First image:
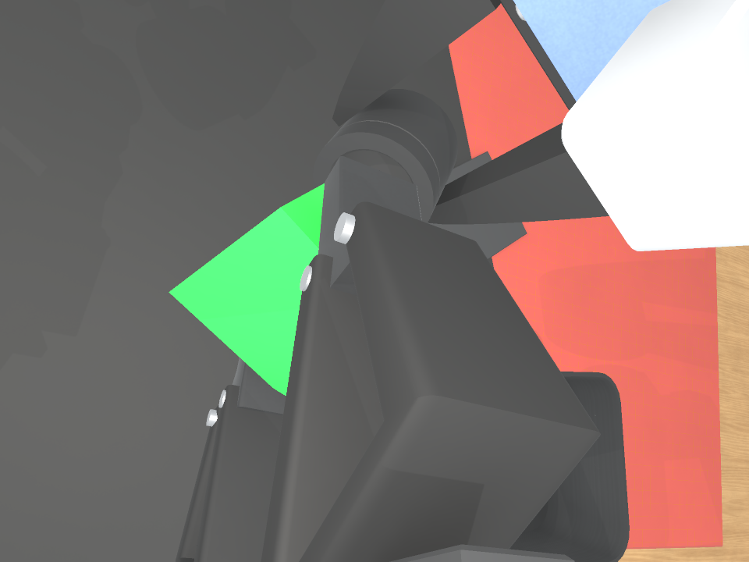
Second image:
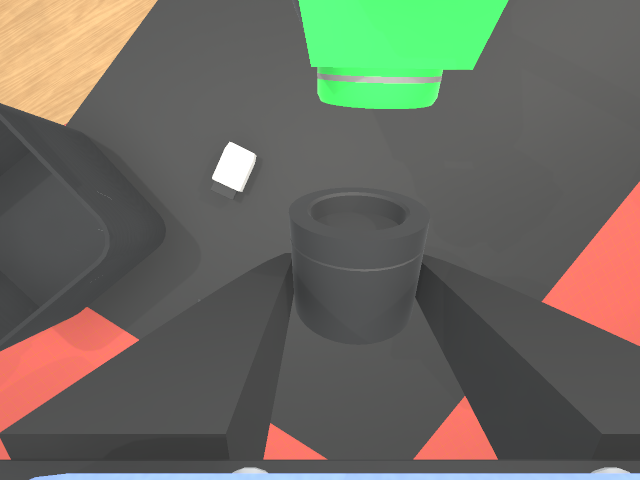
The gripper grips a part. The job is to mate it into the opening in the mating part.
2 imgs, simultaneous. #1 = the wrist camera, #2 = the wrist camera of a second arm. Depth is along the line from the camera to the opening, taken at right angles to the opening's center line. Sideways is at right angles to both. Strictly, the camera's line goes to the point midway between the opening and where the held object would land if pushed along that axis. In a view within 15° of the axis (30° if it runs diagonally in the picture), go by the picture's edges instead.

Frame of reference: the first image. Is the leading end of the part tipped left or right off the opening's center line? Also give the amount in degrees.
1° left

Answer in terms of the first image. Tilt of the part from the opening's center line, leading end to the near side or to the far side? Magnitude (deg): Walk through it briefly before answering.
If it were straight, the part would be seen about 43° from end-on
It's seen about 38° from end-on
Its tail end leans 43 - 38 = 5° to the near side, so its leading end points to the far side
So: 5° to the far side

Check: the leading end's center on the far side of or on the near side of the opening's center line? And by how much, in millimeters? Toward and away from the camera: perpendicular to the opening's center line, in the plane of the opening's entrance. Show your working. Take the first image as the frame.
The first image: leading end at (340,234), opening at (371,192)
The second image: leading end at (375,100), opening at (357,208)
Let g be the gap along the axis, d the offset away from the first image's camera, and s the offset to the right in the first image
s ≈ -0.9 mm
In the first image it looks 14.7 mm out along the axis: 0.61 g + 0.79 d = 14.7
In the second image it looks 26.4 mm out along the axis: 0.93 g + 0.33 d - 0.16 s = 26.4
Solving: g = 29.8 mm, d = -4.4 mm
So: 4.4 mm to the near side
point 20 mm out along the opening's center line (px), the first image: (349,226)
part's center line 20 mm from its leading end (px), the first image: (314,275)
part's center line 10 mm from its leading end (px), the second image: (380,51)
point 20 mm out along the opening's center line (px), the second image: (361,139)
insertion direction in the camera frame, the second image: [0.00, 0.89, 0.47]
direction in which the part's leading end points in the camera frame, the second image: [-0.02, 0.84, 0.54]
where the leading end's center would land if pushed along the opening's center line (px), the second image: (366,213)
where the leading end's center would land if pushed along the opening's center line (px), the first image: (374,182)

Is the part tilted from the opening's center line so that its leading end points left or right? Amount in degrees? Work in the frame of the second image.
2° left

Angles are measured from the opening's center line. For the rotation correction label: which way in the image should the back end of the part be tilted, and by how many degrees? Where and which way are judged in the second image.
Left, 2°
